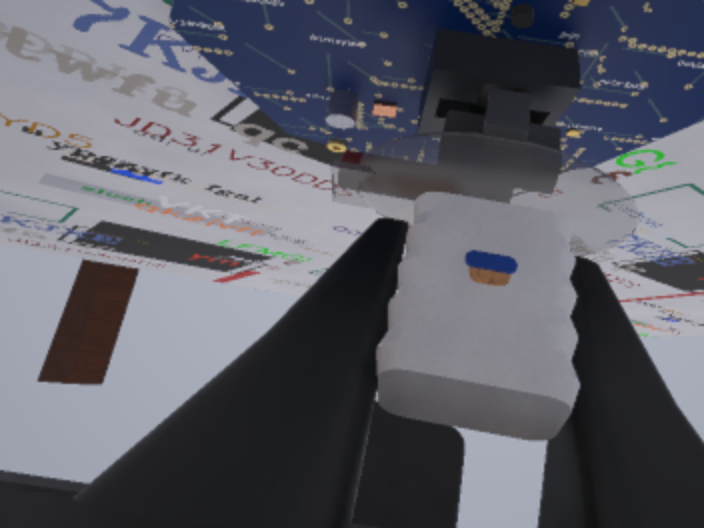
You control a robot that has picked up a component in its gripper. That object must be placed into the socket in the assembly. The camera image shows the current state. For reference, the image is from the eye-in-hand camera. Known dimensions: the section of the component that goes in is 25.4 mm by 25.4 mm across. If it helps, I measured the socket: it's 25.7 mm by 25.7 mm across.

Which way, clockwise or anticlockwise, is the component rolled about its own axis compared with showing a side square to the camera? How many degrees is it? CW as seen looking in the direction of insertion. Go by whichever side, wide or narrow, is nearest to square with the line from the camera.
clockwise, 4°
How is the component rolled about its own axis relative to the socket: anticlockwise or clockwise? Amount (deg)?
anticlockwise, 6°
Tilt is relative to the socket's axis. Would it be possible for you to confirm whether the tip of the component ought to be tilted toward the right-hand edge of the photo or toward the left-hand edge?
It ought to be tilted toward the left-hand edge.
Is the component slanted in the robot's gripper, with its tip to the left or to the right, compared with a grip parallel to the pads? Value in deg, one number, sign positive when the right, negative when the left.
3
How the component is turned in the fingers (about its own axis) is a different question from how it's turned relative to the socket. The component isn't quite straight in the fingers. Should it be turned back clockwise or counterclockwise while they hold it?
It should be turned back clockwise, 7 degrees.
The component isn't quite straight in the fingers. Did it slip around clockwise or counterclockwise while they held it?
It slipped around counterclockwise, 7 degrees.
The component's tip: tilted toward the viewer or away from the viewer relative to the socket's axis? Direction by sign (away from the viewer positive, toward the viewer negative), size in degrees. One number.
21
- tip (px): (501, 132)
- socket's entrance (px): (491, 114)
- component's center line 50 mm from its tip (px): (477, 344)
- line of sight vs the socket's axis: 61°
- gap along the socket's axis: 5 mm
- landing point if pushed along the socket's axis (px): (501, 113)
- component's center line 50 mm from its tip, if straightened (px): (500, 375)
